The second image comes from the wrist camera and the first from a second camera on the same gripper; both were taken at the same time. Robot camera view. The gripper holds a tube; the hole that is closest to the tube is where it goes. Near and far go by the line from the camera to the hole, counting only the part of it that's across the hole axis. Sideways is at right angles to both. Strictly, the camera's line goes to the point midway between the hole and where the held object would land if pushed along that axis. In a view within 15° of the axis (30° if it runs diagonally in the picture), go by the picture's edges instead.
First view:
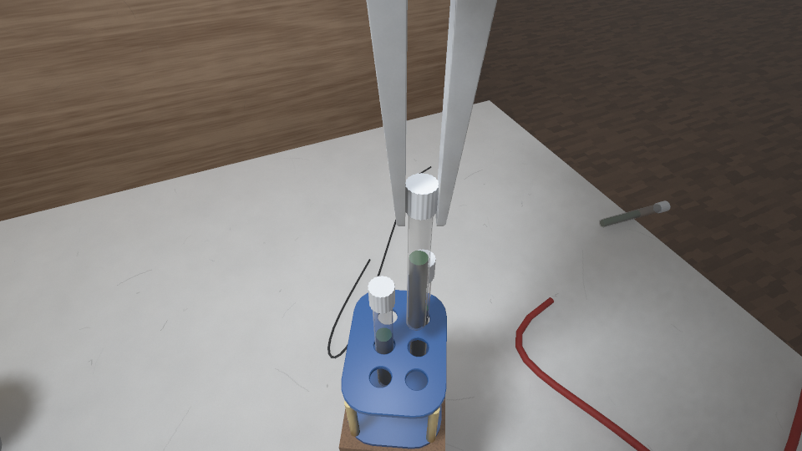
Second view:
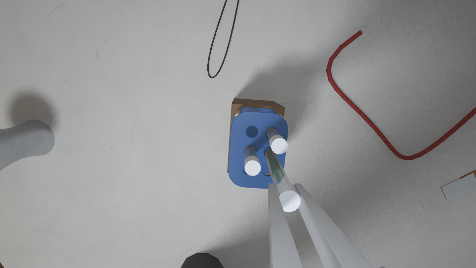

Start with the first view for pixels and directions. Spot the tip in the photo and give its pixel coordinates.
[416, 323]
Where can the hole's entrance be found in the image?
[418, 346]
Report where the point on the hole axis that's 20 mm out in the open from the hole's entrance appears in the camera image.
[419, 325]
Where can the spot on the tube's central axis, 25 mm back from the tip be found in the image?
[417, 292]
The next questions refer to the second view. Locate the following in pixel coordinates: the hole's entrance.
[269, 152]
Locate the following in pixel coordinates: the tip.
[270, 154]
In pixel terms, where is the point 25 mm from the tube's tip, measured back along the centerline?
[273, 163]
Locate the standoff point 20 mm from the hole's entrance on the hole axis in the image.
[272, 158]
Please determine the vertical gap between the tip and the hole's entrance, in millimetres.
17.7
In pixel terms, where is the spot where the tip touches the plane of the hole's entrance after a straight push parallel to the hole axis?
[268, 149]
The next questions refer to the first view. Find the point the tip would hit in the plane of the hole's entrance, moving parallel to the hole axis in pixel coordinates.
[415, 342]
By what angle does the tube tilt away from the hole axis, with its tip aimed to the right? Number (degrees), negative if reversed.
0
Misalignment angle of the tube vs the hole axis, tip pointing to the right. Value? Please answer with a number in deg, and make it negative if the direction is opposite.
0
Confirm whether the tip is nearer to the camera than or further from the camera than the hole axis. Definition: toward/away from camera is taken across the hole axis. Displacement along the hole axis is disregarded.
Further
